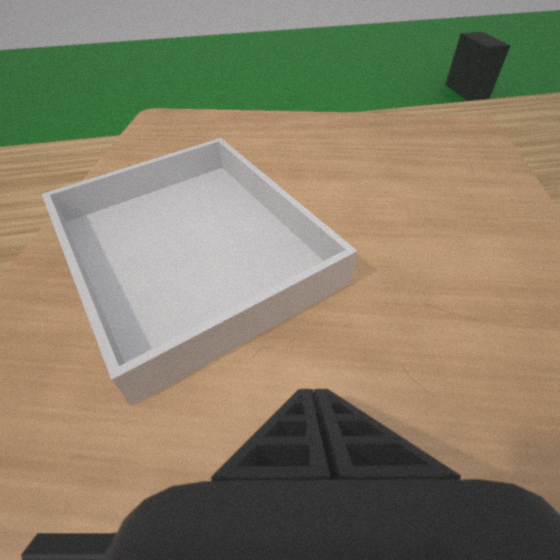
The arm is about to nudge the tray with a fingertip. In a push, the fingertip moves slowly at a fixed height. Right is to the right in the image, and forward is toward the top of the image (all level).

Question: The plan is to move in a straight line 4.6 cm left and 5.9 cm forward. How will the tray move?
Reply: It slides along with almost no turn.

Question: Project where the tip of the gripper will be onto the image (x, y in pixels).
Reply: (212, 289)
